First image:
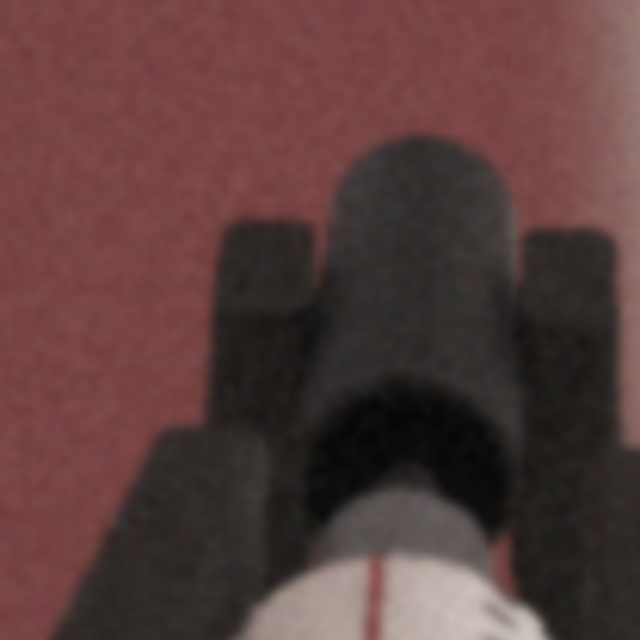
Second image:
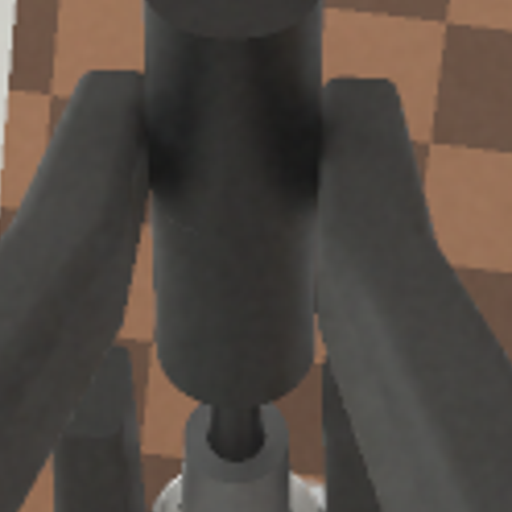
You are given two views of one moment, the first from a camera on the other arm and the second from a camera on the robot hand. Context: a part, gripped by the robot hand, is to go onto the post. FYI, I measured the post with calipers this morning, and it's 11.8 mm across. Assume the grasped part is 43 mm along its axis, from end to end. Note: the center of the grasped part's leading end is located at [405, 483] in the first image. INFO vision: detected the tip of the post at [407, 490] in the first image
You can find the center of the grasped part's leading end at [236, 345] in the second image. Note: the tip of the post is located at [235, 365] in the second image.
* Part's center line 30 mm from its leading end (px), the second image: [233, 100]
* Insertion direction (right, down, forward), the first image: [-0.01, 0.22, -0.97]
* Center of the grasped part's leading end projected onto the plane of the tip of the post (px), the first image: [403, 525]
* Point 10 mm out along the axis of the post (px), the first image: [411, 422]
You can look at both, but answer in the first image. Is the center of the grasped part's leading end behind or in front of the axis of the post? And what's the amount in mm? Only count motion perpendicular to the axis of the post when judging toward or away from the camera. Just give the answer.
Behind, 2.4 mm
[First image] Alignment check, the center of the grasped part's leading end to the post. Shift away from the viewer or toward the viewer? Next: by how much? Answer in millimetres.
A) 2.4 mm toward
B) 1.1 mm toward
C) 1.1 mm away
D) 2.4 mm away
A
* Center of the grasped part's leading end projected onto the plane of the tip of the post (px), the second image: [236, 386]
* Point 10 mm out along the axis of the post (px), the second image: [234, 295]
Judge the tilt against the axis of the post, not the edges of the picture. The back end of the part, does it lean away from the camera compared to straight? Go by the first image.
No
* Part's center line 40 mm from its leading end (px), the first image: [421, 237]
